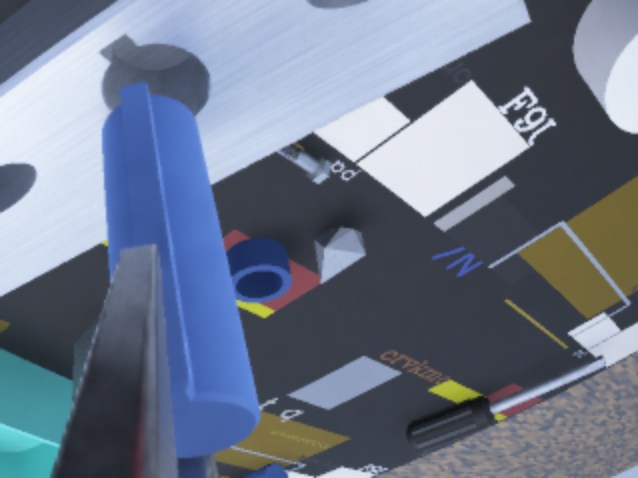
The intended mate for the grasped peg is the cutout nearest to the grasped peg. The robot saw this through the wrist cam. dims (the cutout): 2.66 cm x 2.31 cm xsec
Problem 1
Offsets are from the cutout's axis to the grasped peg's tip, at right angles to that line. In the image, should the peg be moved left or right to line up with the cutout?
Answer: Right
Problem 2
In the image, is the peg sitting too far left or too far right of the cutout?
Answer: Left
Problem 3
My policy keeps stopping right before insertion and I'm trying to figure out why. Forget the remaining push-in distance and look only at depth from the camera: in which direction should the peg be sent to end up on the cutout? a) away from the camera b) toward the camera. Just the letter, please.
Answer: b
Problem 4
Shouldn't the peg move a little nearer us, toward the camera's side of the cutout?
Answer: Yes
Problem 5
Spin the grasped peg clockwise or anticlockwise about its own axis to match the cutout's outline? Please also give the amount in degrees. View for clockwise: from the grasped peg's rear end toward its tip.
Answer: anticlockwise, 23 degrees
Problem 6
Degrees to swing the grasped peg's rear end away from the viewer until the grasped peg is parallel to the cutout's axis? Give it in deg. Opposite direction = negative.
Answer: 3
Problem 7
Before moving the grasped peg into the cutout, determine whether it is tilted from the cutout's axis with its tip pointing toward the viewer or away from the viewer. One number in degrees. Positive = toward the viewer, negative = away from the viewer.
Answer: -3
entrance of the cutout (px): (156, 88)
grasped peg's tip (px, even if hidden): (149, 131)
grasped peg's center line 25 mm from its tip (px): (160, 210)
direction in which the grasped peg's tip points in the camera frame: [-0.14, -0.73, 0.67]
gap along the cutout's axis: 0.0029 m
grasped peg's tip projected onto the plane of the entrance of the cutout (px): (149, 123)
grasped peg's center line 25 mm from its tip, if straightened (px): (151, 216)
